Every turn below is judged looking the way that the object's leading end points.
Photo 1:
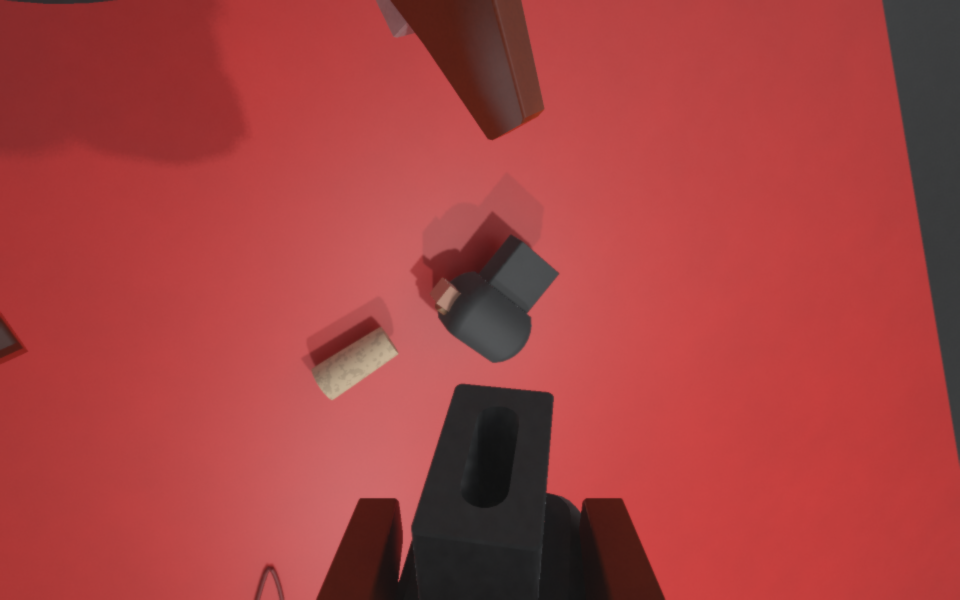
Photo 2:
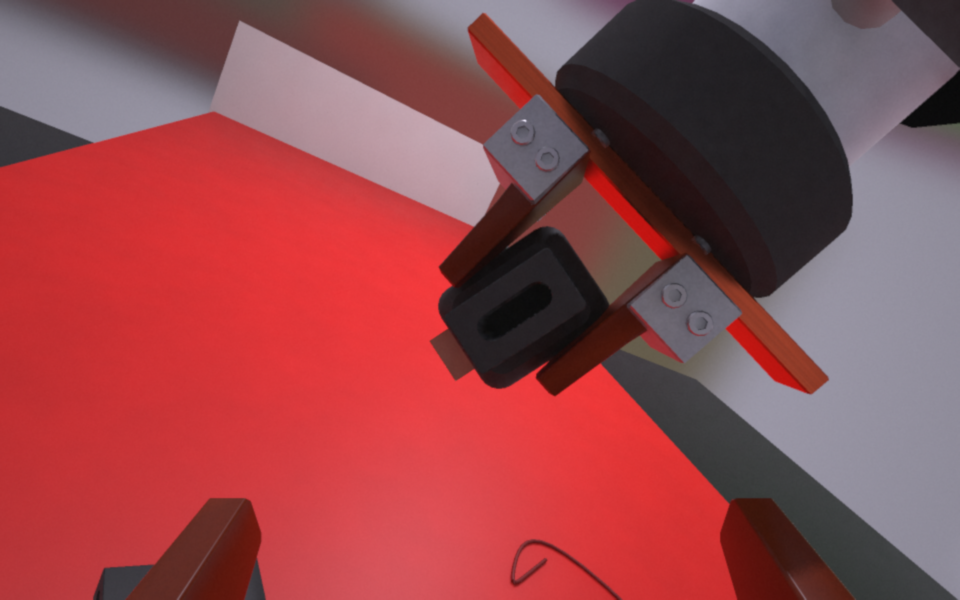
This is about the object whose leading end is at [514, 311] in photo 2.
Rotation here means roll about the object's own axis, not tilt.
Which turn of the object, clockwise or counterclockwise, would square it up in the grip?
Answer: Clockwise
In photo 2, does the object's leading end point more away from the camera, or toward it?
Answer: Toward
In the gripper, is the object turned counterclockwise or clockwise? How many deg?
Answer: 9° counterclockwise
